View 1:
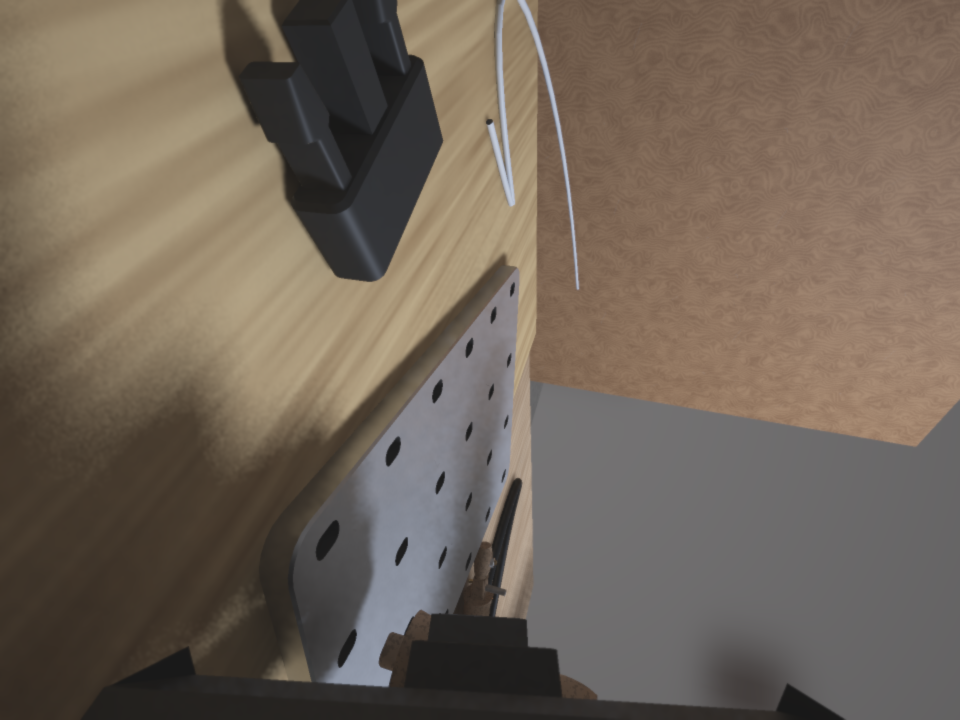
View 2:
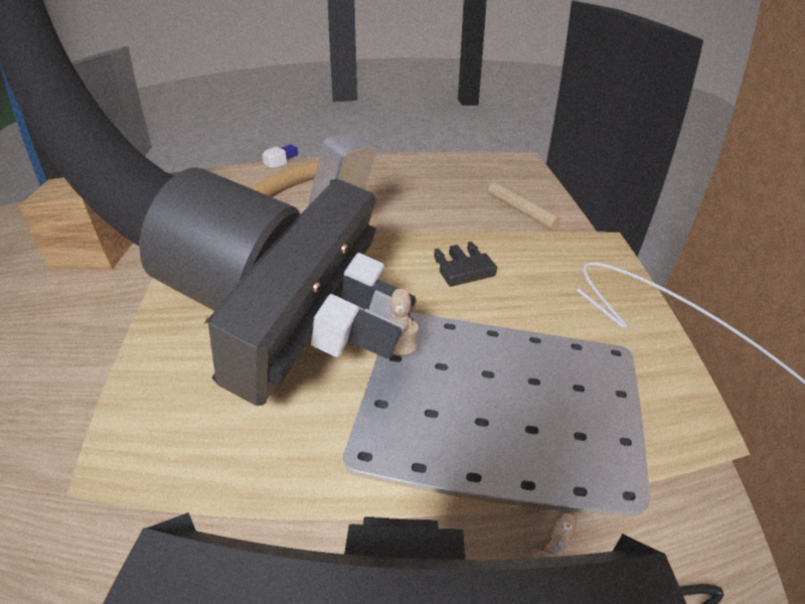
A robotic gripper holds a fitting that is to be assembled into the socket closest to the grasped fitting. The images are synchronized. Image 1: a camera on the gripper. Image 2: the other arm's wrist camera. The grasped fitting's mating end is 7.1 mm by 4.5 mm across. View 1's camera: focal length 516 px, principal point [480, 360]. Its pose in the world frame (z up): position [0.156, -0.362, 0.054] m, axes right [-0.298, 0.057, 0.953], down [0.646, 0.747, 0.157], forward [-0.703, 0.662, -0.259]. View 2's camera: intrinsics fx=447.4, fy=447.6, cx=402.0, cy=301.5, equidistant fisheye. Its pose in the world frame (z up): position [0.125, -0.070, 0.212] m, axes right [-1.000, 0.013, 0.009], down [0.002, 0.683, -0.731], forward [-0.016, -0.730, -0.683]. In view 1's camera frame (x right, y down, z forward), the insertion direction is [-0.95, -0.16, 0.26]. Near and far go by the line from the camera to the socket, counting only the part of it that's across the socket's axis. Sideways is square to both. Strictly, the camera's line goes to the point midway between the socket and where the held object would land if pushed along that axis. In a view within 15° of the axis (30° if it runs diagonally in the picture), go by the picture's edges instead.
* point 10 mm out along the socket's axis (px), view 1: [388, 662]
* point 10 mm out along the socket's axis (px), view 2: [395, 347]
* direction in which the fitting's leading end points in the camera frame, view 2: [-0.02, 0.73, 0.69]
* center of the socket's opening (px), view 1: [347, 648]
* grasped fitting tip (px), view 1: [385, 649]
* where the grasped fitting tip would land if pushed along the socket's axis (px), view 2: [399, 359]
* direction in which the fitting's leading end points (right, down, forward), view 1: [-0.96, -0.15, 0.24]
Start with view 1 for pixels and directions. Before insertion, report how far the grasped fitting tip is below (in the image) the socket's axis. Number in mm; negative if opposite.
-2.1
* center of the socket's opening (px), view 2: [395, 358]
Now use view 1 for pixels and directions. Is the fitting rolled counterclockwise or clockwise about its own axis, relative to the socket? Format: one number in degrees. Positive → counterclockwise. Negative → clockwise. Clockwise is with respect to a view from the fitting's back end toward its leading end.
+8
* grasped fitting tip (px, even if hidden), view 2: [399, 350]
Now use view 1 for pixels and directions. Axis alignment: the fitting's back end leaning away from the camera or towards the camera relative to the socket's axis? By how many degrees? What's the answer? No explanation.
away, 1°
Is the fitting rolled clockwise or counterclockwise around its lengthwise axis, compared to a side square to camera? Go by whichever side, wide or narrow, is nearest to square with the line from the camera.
clockwise
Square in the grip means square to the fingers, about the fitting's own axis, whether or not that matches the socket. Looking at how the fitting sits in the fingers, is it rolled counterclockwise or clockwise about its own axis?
counterclockwise
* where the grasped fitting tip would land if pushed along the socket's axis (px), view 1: [353, 638]
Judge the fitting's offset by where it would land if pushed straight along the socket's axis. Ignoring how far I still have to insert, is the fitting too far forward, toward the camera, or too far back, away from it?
It's too far back.
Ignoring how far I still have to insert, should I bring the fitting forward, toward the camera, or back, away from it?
I should bring it forward.
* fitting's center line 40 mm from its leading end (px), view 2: [400, 300]
